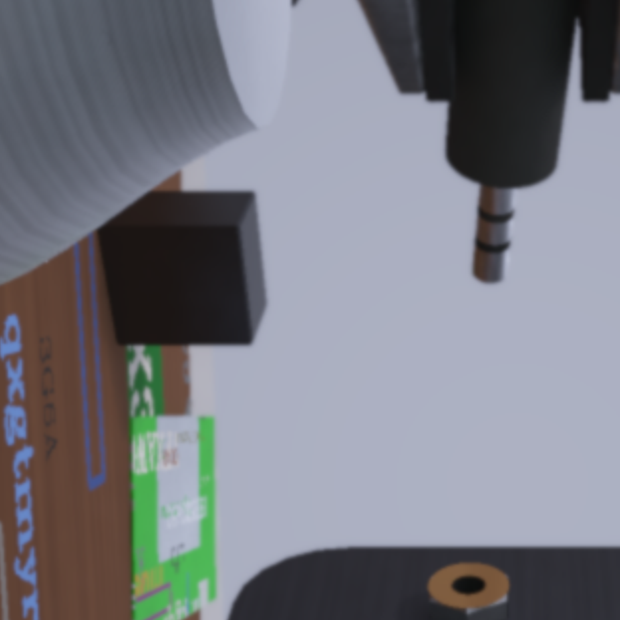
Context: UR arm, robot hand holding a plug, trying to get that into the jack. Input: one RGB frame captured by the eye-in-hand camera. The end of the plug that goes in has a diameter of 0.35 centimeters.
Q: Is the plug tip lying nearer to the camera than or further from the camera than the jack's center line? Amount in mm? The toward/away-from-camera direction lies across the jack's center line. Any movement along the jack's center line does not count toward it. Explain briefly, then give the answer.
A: Tip at (488, 276), jack at (468, 585)
Gap along the axis ≈ 35.4 mm
Pushed straight in, it lands at (492, 575)
Its miss has a component of 9.6 px further from the camera
Scale that way ≈ 4.97 px/mm
Offset = 9.6 / 4.97 = 1.9 mm
Answer: 1.9 mm further
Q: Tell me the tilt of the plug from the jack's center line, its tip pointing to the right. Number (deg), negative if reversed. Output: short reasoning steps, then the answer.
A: Tip at (488, 276)
20 mm back along its center line: (507, 97)
If it were straight, that would be at (486, 71)
The difference has a component of 19.5 px to the right
At about 11.07 px/mm, that's 19.5 / 11.07 = 1.8 mm
Its rear end leans asin(1.8 / 20) = 5° that way, so its tip points to the left
Answer: -5
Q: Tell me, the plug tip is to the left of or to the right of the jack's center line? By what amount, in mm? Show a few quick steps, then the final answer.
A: Tip at (488, 276), jack at (468, 585)
Gap along the axis ≈ 35.4 mm
Pushed straight in, it lands at (492, 575)
Its miss has a component of 23.5 px to the right
Scale that way ≈ 8.99 px/mm
Offset = 23.5 / 8.99 = 2.6 mm
Answer: 2.6 mm right
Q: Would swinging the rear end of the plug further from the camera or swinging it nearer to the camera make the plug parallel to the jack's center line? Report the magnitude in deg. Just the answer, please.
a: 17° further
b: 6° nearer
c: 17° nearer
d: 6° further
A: a
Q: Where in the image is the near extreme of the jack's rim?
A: (468, 595)
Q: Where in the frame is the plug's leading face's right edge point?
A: (501, 277)
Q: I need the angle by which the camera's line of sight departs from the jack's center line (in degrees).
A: 56
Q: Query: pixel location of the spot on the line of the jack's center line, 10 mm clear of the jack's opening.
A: (467, 507)
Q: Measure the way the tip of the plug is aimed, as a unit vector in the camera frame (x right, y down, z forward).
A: [-0.10, 0.68, 0.72]
